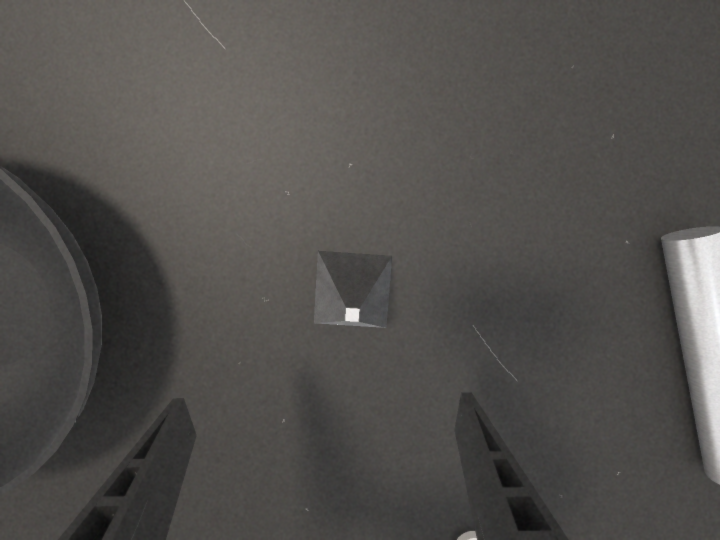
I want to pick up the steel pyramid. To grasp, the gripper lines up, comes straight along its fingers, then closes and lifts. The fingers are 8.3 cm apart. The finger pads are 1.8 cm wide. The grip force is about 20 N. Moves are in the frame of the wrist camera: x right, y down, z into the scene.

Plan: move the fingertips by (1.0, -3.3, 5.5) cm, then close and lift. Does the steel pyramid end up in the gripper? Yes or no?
Yes

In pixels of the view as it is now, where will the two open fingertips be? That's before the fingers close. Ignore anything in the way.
(263, 298) and (451, 295)
